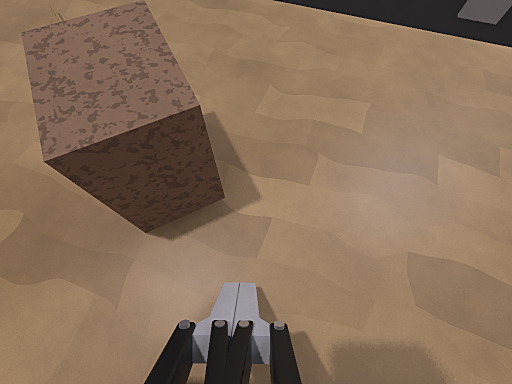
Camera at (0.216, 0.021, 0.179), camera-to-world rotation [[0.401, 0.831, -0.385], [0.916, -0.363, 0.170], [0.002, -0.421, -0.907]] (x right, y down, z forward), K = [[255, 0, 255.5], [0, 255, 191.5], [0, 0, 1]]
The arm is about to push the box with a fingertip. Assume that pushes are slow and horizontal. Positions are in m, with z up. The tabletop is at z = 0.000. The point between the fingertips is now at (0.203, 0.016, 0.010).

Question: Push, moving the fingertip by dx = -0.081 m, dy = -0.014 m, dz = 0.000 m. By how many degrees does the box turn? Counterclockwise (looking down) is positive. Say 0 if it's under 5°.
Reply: 0

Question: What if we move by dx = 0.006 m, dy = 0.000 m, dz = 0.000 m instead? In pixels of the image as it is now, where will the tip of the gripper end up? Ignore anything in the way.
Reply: (243, 301)
